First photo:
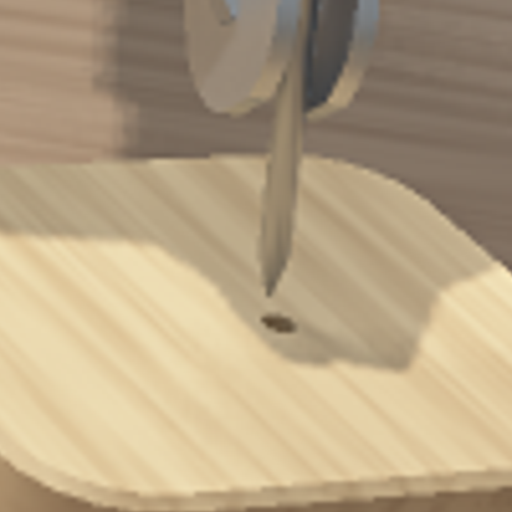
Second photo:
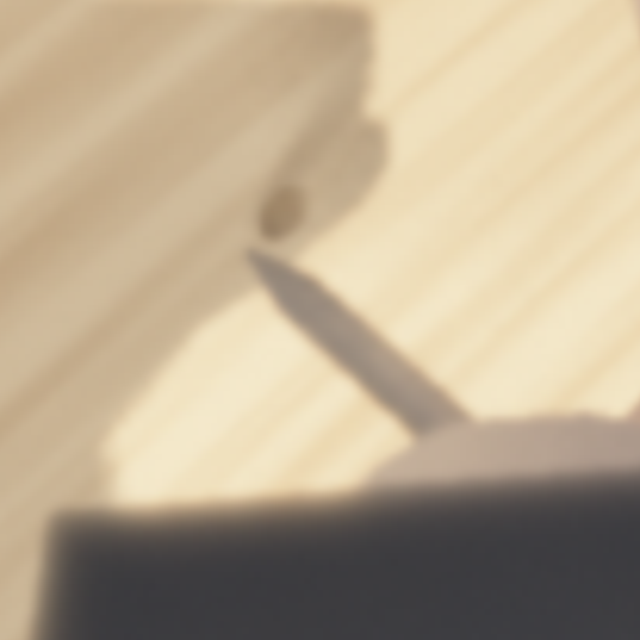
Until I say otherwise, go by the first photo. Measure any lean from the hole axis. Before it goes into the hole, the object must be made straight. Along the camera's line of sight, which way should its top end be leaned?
Away from the camera

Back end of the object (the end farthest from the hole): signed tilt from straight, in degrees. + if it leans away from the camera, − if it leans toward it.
-5°

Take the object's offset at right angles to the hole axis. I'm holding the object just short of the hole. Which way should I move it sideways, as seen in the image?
Right.

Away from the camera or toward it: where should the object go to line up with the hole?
Toward it

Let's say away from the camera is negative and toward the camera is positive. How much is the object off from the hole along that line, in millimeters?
-3.0 mm

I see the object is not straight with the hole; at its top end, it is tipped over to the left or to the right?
It is tipped to the left.
